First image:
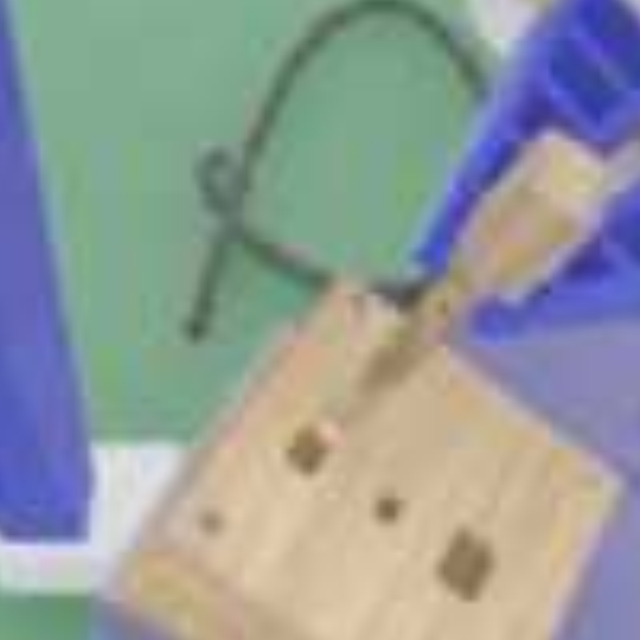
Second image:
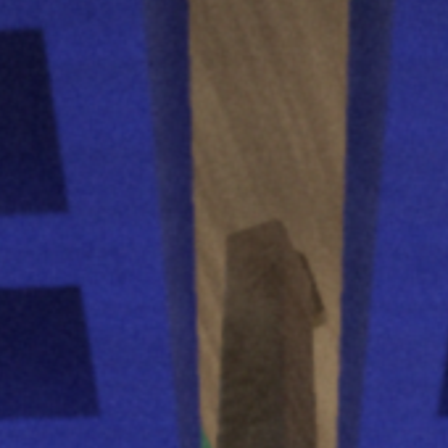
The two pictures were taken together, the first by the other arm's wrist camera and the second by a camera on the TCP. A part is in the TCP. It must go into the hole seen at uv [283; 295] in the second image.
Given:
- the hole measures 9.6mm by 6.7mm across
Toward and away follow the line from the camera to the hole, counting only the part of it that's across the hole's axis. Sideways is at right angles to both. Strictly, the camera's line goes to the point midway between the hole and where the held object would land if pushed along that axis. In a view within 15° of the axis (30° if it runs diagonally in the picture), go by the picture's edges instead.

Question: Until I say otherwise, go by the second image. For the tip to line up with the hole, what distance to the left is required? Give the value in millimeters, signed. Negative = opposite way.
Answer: -1
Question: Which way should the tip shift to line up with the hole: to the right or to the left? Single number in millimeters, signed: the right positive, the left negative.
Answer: 1
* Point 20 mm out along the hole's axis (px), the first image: (357, 401)
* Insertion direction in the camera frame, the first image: [-0.45, 0.42, 0.79]
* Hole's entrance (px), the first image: (310, 448)
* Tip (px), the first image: (344, 409)
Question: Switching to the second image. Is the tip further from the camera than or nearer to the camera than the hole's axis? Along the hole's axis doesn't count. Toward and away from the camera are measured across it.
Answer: Nearer
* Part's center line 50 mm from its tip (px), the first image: (479, 272)
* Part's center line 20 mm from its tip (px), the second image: (268, 399)
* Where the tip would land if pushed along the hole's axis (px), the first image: (332, 421)
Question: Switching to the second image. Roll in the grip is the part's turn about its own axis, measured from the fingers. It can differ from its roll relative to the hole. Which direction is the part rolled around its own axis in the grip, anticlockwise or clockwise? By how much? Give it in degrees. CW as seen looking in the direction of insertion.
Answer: Anticlockwise, 21°
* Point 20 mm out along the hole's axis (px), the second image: (285, 426)
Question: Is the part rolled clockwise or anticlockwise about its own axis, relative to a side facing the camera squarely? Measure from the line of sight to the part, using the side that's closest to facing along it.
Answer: Anticlockwise
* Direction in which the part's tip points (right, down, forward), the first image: [-0.45, 0.42, 0.79]
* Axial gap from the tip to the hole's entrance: 5 mm
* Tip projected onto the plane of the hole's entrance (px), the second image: (268, 232)
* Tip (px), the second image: (268, 262)
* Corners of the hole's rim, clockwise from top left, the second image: (235, 265), (303, 248), (329, 325), (264, 341)
